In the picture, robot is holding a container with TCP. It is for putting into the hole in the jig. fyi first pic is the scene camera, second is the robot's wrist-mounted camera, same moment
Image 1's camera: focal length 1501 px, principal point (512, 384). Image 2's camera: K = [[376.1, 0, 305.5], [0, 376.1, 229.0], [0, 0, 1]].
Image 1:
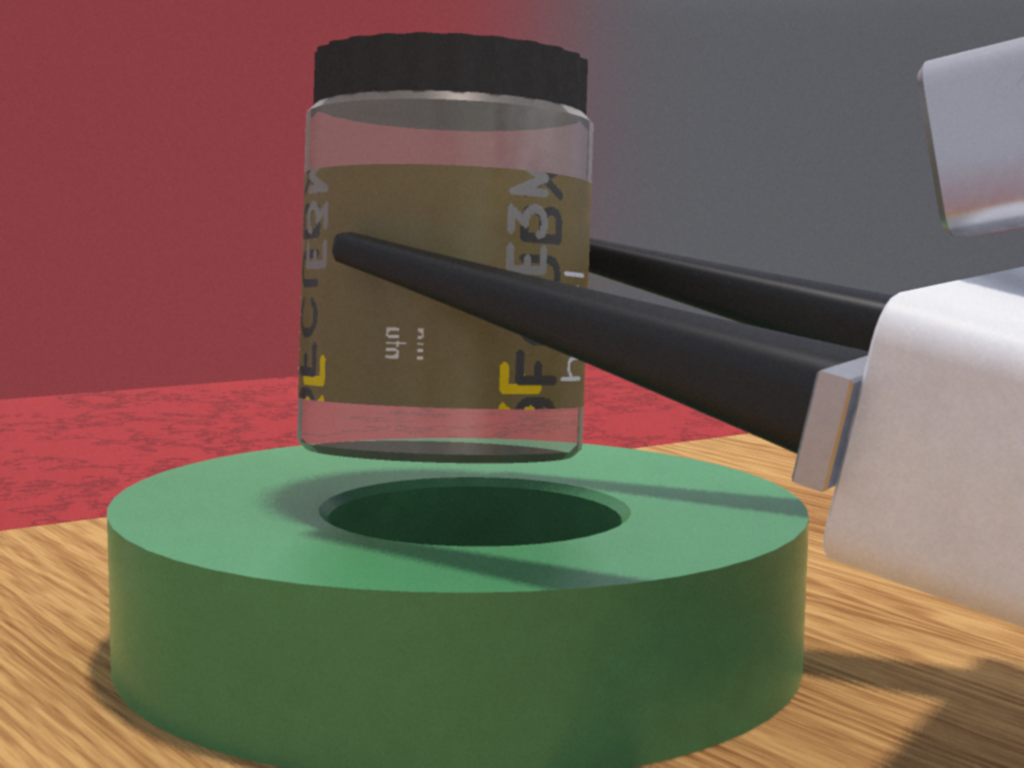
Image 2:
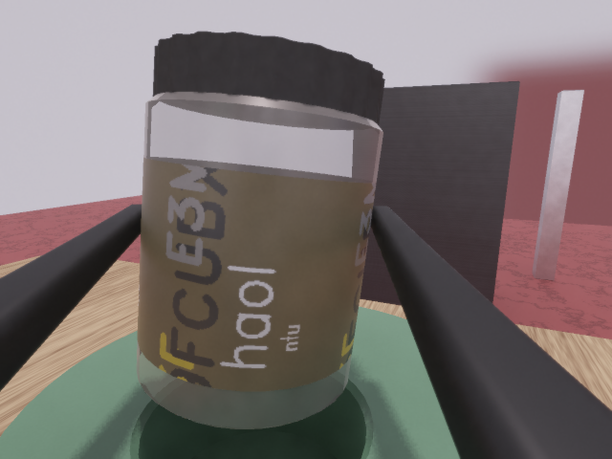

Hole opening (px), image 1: (475, 508)
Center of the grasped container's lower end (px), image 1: (439, 451)
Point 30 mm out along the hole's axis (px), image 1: (476, 379)
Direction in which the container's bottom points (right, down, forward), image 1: [-0.03, 1.00, 0.03]
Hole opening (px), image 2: (256, 413)
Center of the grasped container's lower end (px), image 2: (247, 362)
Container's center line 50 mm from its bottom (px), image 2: (260, 209)
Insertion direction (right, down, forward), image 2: [-0.01, 0.98, 0.21]
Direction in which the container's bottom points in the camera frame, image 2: [-0.11, 0.98, 0.18]
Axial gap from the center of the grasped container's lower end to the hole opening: 13.2 mm
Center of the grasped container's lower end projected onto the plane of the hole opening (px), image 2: (248, 398)
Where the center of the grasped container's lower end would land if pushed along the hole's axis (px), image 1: (439, 507)
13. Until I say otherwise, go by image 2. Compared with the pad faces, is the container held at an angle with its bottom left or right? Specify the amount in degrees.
Left, 6 degrees
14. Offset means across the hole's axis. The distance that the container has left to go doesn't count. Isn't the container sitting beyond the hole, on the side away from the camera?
Yes
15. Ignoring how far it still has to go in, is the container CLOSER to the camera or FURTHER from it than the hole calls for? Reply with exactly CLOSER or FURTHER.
FURTHER
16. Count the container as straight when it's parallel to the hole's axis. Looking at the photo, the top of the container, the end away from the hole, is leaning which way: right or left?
right
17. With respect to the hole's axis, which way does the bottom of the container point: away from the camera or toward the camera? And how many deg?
Toward, 1 degree
